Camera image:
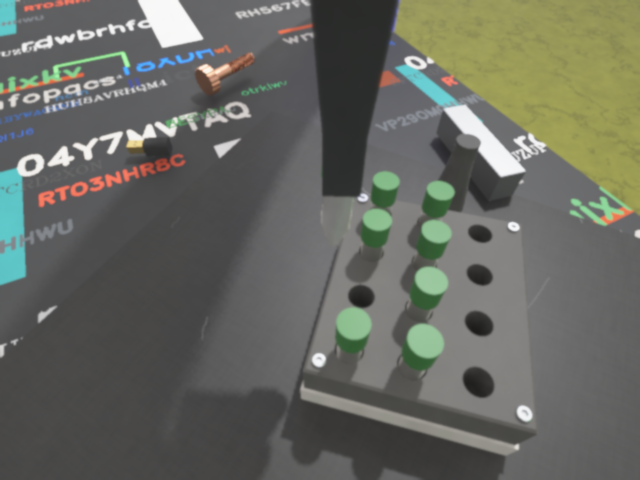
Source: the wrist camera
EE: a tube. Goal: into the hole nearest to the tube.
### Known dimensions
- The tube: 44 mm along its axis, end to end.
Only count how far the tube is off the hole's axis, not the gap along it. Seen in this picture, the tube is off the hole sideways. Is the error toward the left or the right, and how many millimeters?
Toward the left, 14.4 mm
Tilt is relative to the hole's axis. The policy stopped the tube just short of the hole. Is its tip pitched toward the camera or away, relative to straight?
Its tip is pitched toward the camera.
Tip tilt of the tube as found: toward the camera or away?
As found, the tip is tilted 11° toward the camera.
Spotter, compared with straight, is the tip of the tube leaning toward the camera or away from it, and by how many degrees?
Toward the camera, 11°
